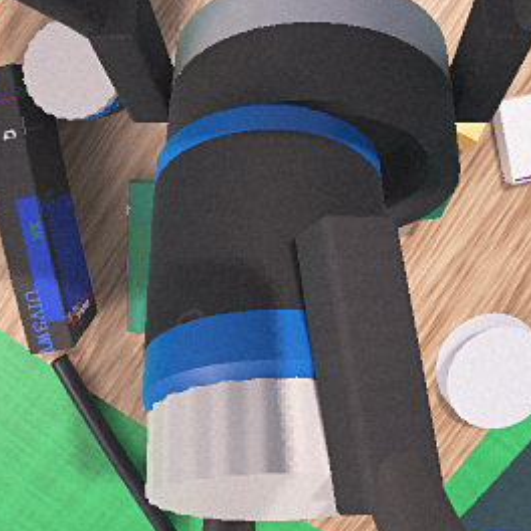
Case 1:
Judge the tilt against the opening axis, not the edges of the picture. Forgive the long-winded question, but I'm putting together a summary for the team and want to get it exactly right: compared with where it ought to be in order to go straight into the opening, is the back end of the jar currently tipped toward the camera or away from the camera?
Toward

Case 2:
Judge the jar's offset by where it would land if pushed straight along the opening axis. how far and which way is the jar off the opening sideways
7.7 mm left

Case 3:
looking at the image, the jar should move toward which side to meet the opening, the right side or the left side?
the right side

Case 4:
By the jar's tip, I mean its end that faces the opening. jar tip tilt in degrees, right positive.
-3

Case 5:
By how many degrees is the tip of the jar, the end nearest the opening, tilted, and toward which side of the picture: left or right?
3° to the left

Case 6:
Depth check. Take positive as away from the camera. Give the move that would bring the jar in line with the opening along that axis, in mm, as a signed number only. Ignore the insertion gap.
+9.4

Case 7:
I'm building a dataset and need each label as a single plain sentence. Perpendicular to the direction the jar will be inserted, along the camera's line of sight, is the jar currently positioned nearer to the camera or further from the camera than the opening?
It is positioned nearer to the camera.

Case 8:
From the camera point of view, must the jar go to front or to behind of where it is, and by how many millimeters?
To behind, 9.4 mm
